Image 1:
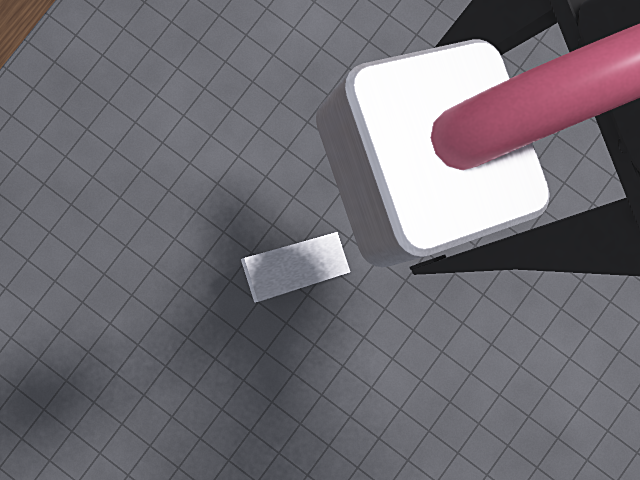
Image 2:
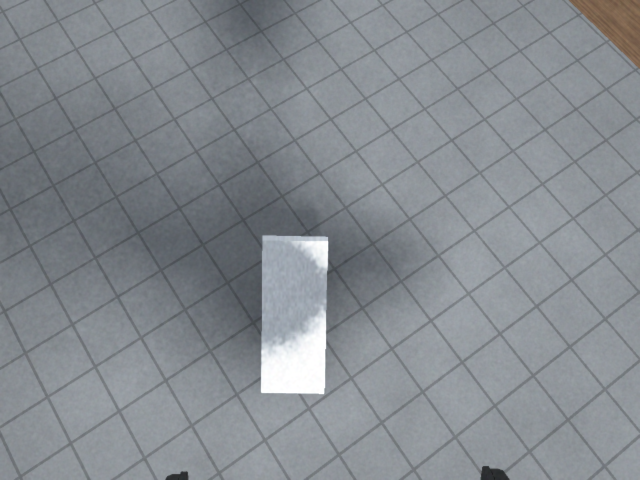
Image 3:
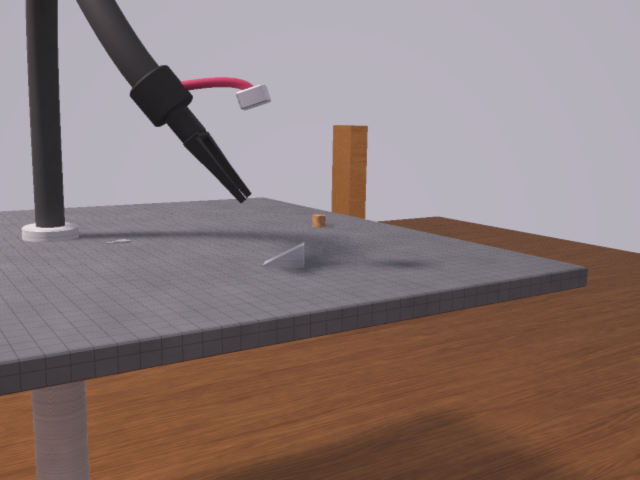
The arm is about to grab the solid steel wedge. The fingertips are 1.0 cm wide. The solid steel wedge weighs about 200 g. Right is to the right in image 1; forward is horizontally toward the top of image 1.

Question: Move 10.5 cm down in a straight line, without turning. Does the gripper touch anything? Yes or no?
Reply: Yes
